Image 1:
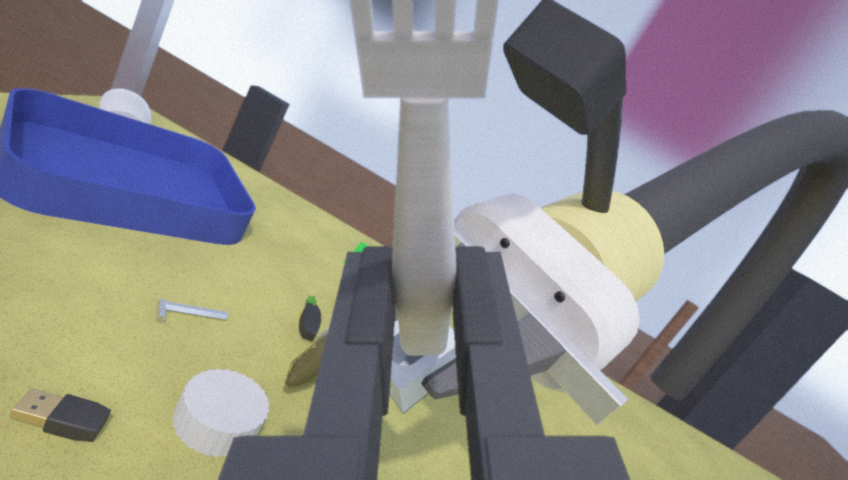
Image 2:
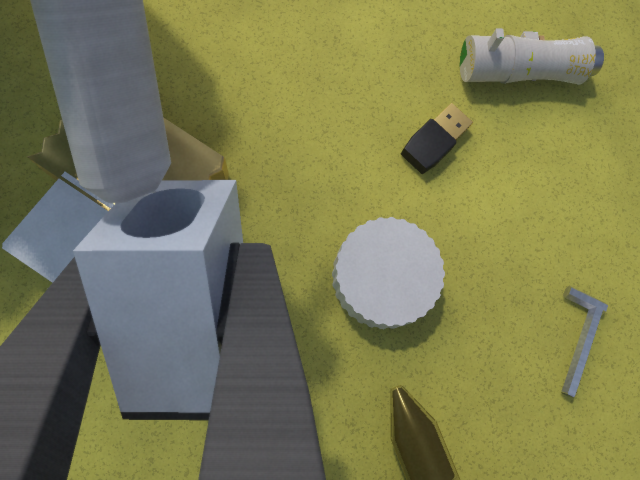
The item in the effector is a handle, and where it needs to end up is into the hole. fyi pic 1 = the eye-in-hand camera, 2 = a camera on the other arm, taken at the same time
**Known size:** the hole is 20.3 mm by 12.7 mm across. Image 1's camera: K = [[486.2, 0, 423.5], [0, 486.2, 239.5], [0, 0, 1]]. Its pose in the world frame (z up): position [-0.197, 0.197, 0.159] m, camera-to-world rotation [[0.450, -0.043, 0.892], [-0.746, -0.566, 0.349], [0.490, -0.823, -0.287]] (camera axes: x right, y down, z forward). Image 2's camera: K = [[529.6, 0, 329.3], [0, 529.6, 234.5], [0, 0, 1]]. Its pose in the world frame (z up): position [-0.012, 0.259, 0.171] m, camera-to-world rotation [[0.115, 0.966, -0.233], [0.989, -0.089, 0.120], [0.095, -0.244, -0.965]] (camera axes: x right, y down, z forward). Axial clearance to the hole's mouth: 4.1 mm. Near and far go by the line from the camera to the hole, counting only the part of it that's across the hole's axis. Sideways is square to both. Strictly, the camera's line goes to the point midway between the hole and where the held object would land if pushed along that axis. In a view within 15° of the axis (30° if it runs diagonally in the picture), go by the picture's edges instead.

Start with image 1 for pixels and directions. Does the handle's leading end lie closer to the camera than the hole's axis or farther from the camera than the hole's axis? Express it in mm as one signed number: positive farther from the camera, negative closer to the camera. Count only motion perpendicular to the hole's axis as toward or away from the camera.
-3.4
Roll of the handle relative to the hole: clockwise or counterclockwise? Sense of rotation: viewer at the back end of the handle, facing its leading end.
clockwise
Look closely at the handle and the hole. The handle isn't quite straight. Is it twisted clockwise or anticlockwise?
clockwise
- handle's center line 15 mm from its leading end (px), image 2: [113, 109]
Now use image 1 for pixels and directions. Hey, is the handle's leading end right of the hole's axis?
yes
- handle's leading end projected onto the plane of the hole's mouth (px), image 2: [136, 213]
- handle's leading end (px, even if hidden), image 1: [424, 347]
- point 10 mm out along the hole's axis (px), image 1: [413, 332]
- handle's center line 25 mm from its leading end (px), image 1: [424, 320]
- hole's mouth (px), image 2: [164, 210]
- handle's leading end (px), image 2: [131, 192]
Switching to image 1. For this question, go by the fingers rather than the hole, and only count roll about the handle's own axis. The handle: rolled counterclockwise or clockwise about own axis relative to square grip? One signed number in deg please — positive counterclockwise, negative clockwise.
0
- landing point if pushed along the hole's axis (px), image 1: [424, 351]
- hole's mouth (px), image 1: [413, 342]
